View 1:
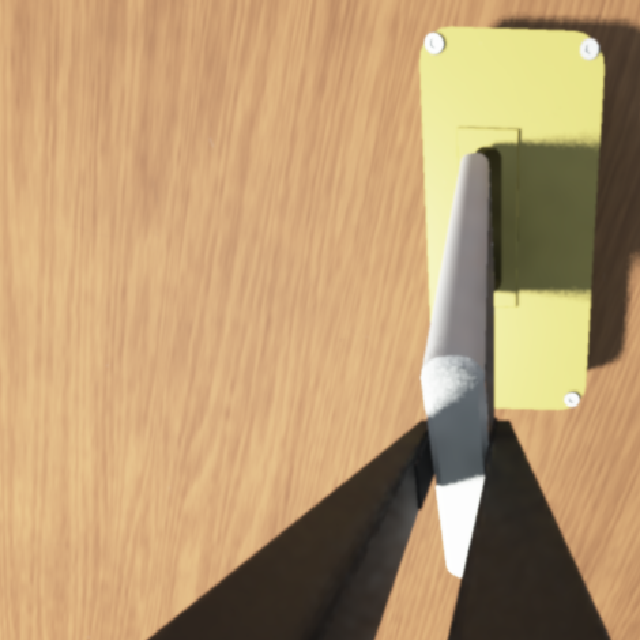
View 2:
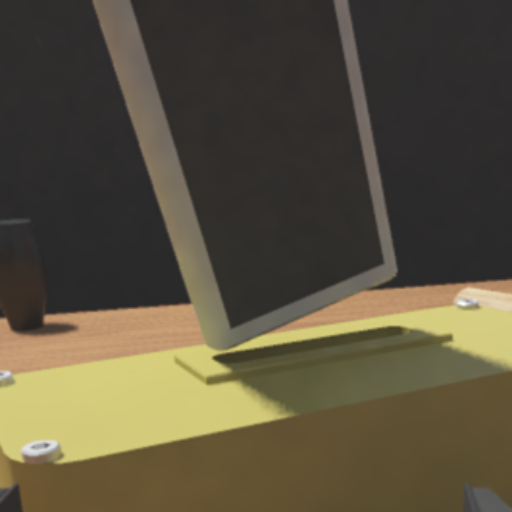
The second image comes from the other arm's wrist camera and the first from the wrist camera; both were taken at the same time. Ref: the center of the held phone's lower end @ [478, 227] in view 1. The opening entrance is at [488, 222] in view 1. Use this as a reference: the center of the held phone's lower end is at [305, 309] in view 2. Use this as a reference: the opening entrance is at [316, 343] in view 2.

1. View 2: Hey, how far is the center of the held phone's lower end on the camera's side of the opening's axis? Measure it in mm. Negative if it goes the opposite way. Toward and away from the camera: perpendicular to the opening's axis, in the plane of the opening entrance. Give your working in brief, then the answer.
Tip at [305, 309], opening at [316, 343]
Gap along the axis ≈ 8.1 mm
Pushed straight in, it lands at [307, 341]
Its miss has a component of 1.9 px further from the camera
Scale that way ≈ 0.99 px/mm
Offset = 1.9 / 0.99 = 1.9 mm
=> -1.9
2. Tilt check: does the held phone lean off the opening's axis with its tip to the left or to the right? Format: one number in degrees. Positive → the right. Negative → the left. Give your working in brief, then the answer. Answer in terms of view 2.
Tip at [305, 309]
50 mm back along its center line: [252, 96]
If it were straight, that would be at [293, 88]
The difference has a component of 40.3 px to the left
At about 4.57 px/mm, that's 40.3 / 4.57 = 8.8 mm
Its tail end leans asin(8.8 / 50) = 10° that way, so its tip points to the right
=> 10
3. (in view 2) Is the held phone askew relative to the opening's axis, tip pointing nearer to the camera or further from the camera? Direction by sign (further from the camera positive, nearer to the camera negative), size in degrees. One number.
10
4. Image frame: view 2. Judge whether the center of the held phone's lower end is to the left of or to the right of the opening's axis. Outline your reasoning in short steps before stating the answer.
Tip at [305, 309], opening at [316, 343]
Gap along the axis ≈ 8.1 mm
Pushed straight in, it lands at [307, 341]
Its miss has a component of 9.3 px to the left
Scale that way ≈ 4.04 px/mm
Offset = 9.3 / 4.04 = 2.3 mm
=> left
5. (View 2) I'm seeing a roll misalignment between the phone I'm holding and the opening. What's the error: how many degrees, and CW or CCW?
2° CCW
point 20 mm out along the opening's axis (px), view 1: [482, 227]
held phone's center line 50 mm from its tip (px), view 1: [475, 283]
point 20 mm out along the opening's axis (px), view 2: [312, 261]
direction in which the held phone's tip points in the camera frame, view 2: [0.20, 0.83, 0.52]
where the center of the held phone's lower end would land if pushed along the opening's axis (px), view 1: [480, 225]
